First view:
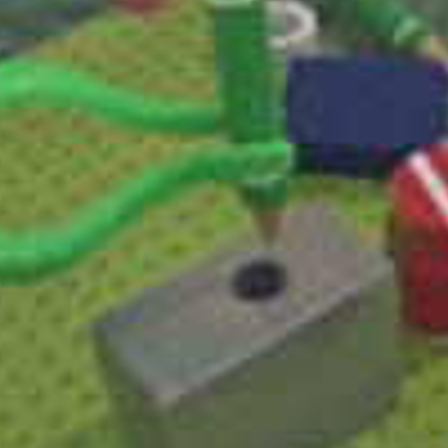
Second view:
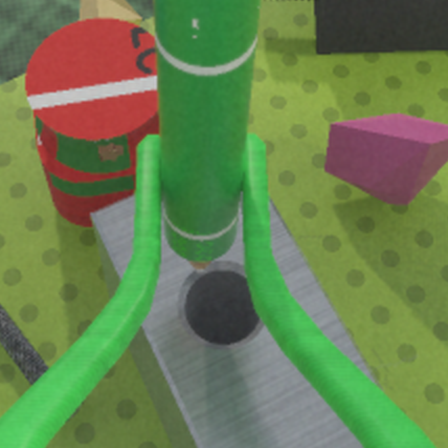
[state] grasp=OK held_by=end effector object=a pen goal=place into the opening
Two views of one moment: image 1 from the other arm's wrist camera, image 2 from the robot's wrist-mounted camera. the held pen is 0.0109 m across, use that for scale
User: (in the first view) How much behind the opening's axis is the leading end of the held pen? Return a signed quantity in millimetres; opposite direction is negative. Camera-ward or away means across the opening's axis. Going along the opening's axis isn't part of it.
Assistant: +4.0

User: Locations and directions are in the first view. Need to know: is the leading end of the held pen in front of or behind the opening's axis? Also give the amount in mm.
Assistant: 4.0 mm behind

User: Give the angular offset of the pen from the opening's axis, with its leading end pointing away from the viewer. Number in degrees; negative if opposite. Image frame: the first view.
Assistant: +1

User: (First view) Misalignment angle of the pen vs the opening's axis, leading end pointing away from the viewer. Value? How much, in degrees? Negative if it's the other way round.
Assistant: +1

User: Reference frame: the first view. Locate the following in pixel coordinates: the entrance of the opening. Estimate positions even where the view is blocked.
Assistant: [257, 277]

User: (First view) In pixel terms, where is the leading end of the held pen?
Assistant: [273, 249]

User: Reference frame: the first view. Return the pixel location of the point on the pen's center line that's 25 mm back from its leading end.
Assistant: [259, 161]

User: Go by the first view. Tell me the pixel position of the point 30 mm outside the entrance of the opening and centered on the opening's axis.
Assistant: [241, 170]

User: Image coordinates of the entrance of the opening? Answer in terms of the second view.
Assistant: [223, 303]

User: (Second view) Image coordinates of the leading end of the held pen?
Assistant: [199, 269]

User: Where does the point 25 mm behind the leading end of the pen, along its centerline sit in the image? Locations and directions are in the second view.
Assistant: [201, 201]

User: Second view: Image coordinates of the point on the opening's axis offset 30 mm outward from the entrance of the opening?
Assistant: [225, 223]

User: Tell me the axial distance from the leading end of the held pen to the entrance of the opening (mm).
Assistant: 3.5

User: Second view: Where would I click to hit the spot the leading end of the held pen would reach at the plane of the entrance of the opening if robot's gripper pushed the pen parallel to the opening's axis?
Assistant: [199, 277]

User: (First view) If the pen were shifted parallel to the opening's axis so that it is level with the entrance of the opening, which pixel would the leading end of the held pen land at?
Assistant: [275, 261]
